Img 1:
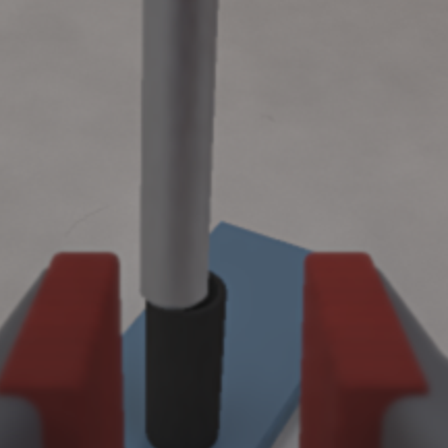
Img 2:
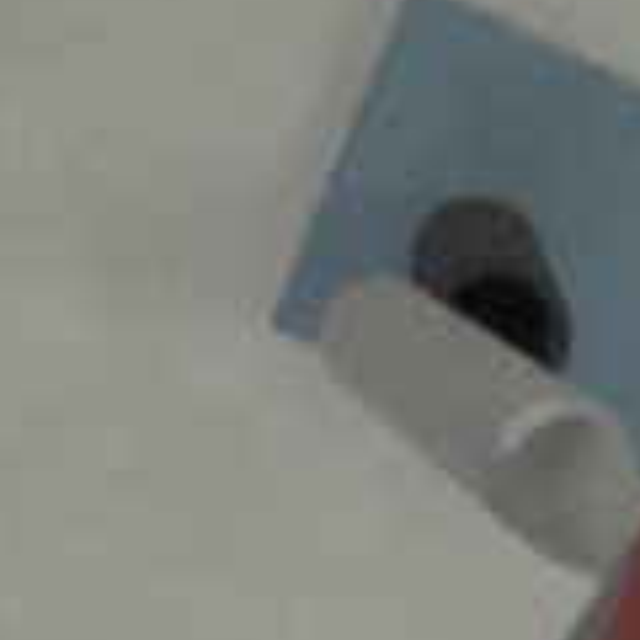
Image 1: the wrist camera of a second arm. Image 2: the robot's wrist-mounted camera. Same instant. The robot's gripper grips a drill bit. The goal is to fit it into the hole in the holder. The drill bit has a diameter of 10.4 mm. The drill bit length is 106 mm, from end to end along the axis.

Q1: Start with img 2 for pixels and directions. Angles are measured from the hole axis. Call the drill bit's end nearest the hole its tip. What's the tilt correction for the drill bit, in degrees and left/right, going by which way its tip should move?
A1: 15° right

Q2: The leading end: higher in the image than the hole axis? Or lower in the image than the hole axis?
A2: higher

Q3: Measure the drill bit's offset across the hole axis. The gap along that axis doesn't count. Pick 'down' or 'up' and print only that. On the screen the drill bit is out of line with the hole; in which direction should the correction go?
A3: down
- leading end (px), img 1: [173, 297]
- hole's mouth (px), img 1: [186, 289]
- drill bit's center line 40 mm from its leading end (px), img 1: [179, 36]
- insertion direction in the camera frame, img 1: [-0.03, 0.76, 0.65]
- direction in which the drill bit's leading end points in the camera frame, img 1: [-0.04, 0.90, 0.44]
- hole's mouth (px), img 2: [496, 333]
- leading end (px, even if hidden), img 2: [377, 336]
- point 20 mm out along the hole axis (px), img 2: [510, 387]
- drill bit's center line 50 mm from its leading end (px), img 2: [579, 485]
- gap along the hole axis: 0.68 cm
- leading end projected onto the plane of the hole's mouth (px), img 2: [376, 319]
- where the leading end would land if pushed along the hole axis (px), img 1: [172, 330]
